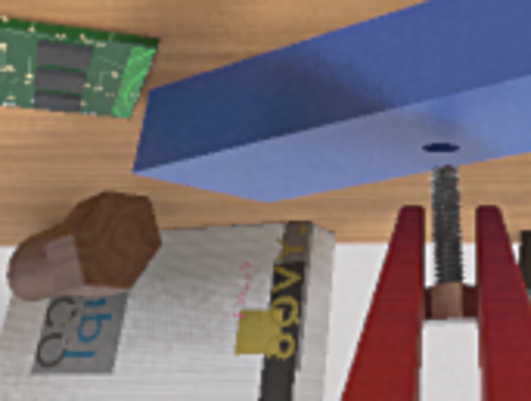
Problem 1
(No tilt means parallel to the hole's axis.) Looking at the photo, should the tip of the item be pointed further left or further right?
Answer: It should be pointed further right.
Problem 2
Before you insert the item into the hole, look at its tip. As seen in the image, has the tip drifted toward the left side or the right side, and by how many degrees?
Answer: The left side, 3 degrees
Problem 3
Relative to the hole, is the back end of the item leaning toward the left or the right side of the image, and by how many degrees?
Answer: Toward the right side, 3 degrees
